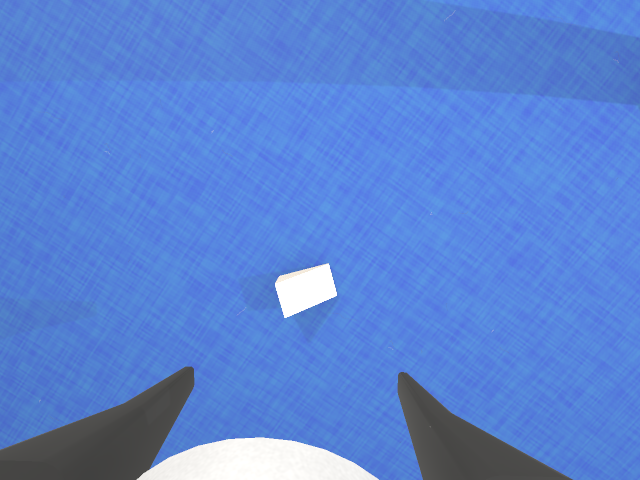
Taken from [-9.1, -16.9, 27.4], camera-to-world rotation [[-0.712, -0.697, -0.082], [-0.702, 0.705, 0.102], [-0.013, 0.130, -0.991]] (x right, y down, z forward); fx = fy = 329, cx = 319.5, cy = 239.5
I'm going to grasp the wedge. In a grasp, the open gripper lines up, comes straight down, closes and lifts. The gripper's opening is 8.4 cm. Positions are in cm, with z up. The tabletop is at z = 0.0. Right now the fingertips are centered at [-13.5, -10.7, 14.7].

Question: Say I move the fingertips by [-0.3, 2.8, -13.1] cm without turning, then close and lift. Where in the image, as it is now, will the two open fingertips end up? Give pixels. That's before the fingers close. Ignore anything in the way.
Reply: [237, 314] and [339, 317]

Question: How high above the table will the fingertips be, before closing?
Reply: 1.6 cm

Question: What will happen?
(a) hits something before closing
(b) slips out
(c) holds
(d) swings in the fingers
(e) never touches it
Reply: b
